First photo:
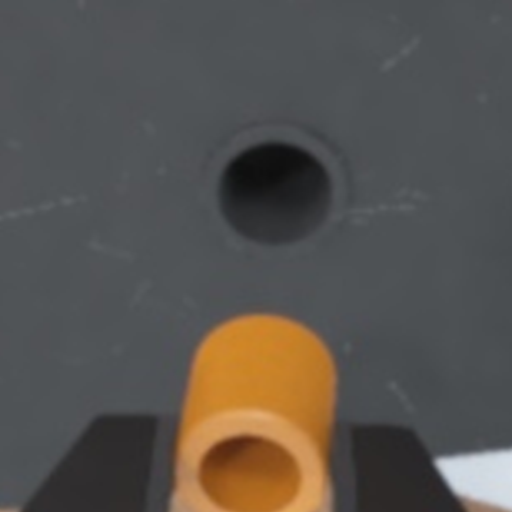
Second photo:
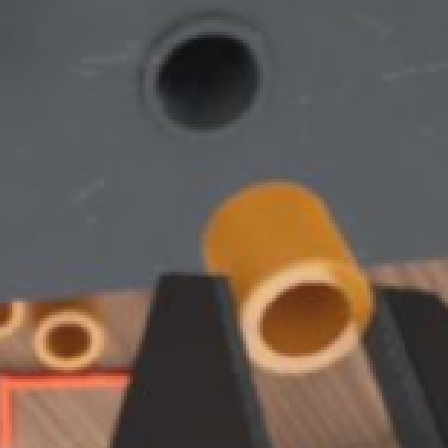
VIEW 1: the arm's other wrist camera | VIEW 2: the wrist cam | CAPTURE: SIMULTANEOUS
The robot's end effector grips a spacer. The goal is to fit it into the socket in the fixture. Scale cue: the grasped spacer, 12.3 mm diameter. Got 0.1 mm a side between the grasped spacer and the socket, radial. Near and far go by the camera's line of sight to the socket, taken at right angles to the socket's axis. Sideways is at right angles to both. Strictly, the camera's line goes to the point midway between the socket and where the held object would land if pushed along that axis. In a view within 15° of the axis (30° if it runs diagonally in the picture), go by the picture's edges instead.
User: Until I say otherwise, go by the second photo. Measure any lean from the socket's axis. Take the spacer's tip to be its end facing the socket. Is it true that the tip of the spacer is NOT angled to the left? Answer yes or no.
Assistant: no
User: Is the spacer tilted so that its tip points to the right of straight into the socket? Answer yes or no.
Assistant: no
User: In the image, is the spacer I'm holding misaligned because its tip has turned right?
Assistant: No
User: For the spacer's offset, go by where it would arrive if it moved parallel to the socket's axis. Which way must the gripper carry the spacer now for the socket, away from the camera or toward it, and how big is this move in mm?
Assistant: Toward the camera, 0.8 mm.
